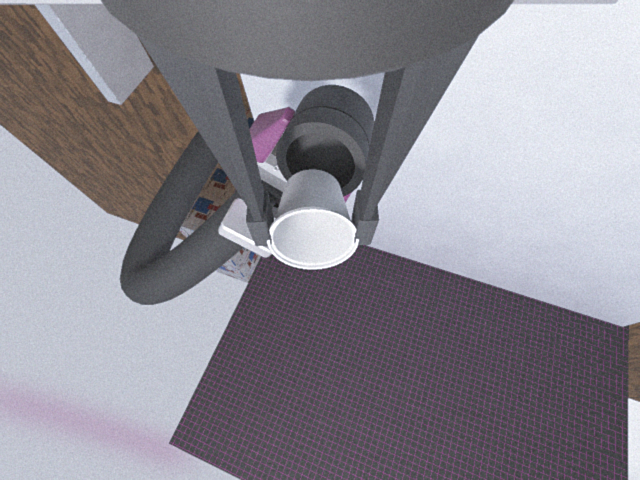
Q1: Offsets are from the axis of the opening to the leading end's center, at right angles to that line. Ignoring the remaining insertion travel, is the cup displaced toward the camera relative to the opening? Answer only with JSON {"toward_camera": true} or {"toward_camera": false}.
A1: {"toward_camera": false}

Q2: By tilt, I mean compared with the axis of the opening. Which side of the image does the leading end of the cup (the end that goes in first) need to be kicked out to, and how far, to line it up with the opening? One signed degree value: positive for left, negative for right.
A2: -13°

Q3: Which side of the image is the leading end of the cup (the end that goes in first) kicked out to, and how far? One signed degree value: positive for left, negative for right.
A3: 13°
